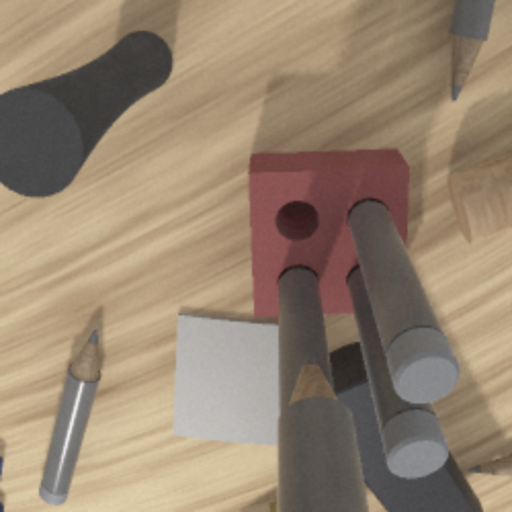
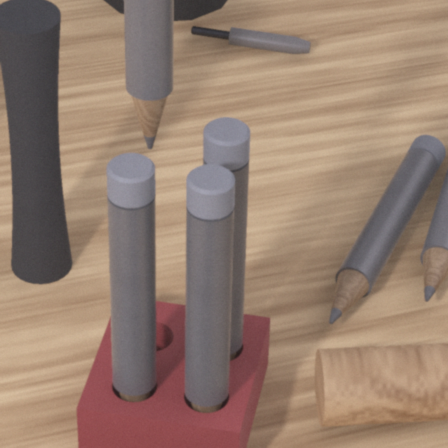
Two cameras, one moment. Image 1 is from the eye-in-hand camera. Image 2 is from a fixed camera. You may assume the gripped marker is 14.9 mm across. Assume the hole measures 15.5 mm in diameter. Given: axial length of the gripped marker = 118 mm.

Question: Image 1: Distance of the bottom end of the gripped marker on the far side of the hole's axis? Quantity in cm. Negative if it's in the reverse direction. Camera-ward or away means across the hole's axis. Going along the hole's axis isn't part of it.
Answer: -0.02
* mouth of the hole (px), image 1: (297, 221)
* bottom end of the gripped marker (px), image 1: (309, 357)
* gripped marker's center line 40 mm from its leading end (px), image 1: (320, 477)
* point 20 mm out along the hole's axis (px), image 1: (299, 244)
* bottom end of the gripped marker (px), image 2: (150, 148)
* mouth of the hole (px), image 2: (151, 336)
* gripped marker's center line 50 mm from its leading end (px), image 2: (148, 18)
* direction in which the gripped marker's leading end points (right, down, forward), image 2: [-0.08, 0.76, 0.64]
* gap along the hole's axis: 8.39 cm
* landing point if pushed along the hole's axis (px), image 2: (151, 336)
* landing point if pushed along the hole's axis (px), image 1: (297, 220)
